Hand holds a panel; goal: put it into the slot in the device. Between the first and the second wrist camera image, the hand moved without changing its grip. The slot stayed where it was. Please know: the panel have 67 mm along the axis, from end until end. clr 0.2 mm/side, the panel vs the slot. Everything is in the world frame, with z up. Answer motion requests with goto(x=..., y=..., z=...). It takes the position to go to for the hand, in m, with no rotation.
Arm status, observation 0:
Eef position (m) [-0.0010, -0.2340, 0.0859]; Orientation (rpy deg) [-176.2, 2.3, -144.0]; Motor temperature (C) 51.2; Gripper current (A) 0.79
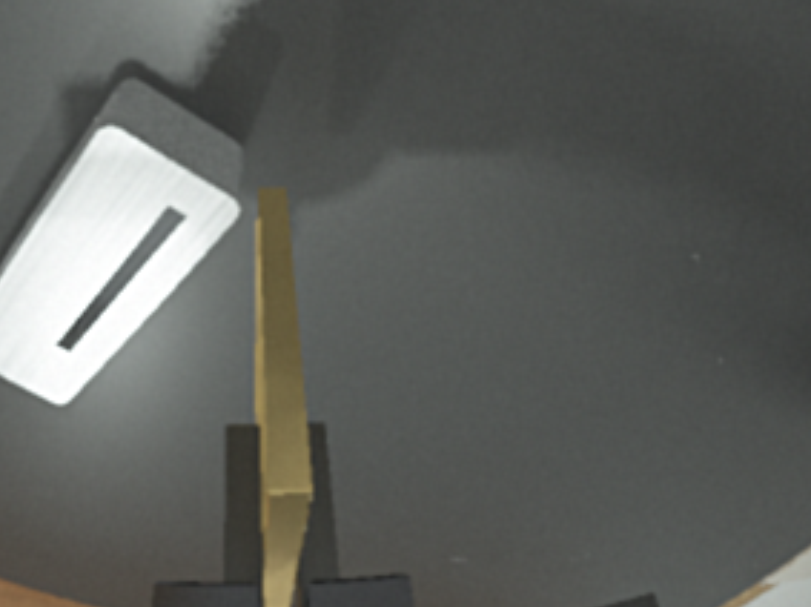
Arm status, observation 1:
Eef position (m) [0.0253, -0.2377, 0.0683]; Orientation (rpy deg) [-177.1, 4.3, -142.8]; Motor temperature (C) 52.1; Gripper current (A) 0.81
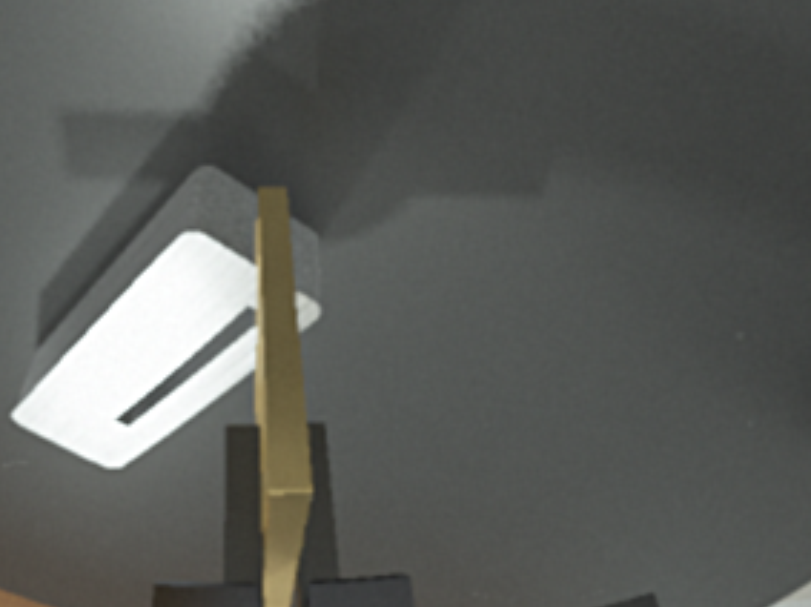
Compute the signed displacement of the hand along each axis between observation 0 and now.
[0.0263, -0.0037, -0.0176]

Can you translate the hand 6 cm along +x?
goto(x=0.0853, y=-0.2377, z=0.0683)
